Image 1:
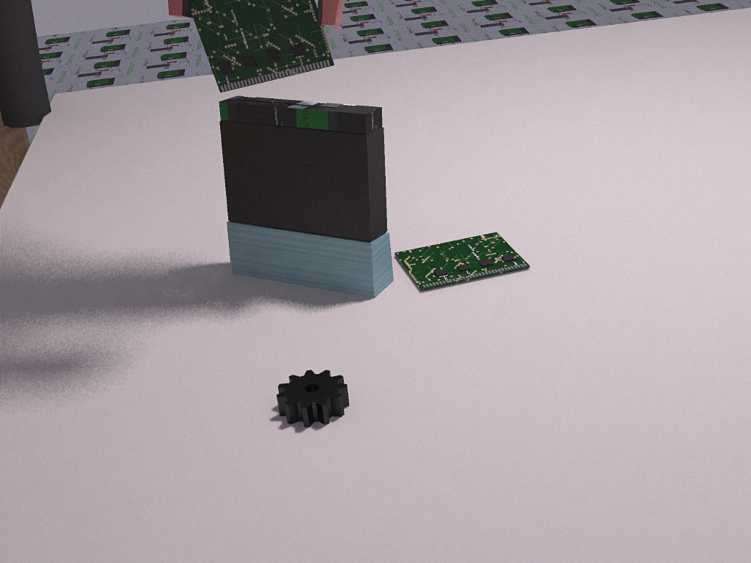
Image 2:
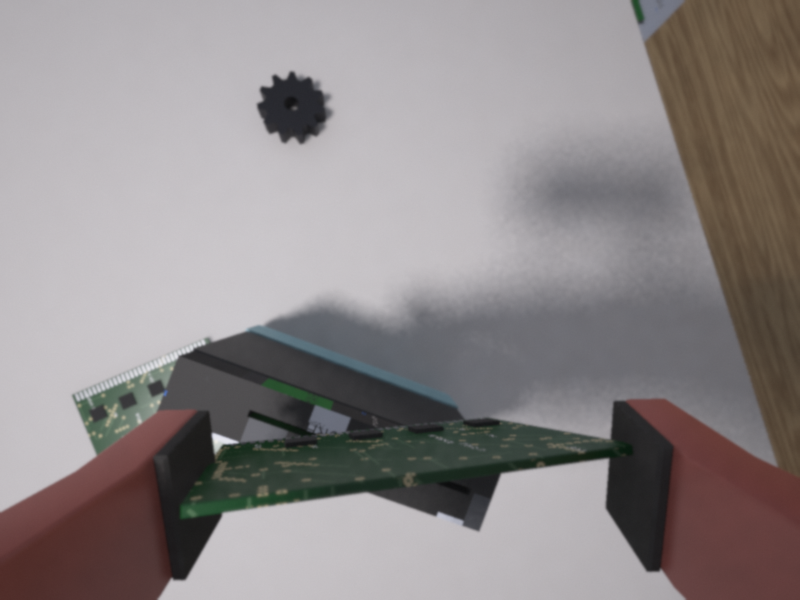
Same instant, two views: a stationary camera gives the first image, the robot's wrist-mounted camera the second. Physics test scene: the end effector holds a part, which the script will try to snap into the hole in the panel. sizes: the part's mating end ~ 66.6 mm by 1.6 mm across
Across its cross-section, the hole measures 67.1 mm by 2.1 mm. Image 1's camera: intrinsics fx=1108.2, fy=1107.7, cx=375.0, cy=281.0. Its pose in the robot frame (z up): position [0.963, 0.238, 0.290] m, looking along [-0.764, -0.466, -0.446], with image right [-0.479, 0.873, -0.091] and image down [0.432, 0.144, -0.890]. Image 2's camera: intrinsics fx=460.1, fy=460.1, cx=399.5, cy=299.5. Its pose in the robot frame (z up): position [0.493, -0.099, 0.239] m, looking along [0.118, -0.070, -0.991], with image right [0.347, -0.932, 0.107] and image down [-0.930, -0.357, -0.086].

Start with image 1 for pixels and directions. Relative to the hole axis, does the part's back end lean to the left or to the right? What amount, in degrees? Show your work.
Leading end at x=276, y=78
30 mm back along its center line: x=259, y=27
If it were straight, that would be at x=273, y=23
The difference has a component of 13.6 px to the left
At about 1.86 px/mm, that's 13.6 / 1.86 = 7.3 mm
Its back end leans asin(7.3 / 30) = 14° that way, so its leading end points to the right
Final answer: 14 degrees left
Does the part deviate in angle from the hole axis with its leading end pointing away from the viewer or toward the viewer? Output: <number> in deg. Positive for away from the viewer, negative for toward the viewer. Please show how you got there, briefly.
If it were straight, the part would be seen about 80° from end-on
It's seen about 73° from end-on
Its back end leans 80 - 73 = 7° toward the viewer, so its leading end points away from the viewer
Final answer: 7
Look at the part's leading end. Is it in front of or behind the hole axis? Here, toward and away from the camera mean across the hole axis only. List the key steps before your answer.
Image 1: leading end at x=276, y=78, hole at x=285, y=103
Image 2: leading end at x=365, y=432, hole at x=361, y=453
Let g be the gap along the axis, d the offset away from image 1's camera, and s the offset to the right in image 1
s ≈ -3.8 mm
In image 1 it looks 13.7 mm out along the axis: 0.98 g + 0.2 d = 13.7
In image 2 it looks -4.8 mm out along the axis: 0.33 g + 0.91 d + 0.26 s = -4.8
Solving: g = 16.0 mm, d = -10.0 mm
Final answer: in front
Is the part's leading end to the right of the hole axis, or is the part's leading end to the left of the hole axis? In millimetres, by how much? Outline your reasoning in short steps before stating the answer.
Leading end at x=276, y=78, hole at x=285, y=103
Gap along the axis ≈ 16.1 mm
Pushed straight in, it lands at x=278, y=107
Its miss has a component of 6.8 px to the left
Scale that way ≈ 1.79 px/mm
Offset = 6.8 / 1.79 = 3.8 mm
Final answer: 3.8 mm left
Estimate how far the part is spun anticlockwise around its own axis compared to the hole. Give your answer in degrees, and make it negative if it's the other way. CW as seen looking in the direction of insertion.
23
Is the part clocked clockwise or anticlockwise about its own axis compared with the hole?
anticlockwise
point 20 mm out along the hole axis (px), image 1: x=283, y=68
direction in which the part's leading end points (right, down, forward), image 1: [0.27, 0.84, 0.48]
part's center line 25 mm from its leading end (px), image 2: x=391, y=447
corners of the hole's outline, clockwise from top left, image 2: x=252, y=410, x=468, y=487, x=466, y=494, x=249, y=417
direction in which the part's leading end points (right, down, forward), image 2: [-0.27, 0.16, 0.95]
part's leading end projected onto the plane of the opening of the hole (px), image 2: x=365, y=415
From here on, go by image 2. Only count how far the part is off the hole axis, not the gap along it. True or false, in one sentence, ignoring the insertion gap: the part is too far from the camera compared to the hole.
False, it is not too far from the camera.
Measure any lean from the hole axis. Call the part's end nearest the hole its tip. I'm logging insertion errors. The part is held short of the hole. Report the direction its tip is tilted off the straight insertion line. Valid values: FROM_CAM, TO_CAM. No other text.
FROM_CAM
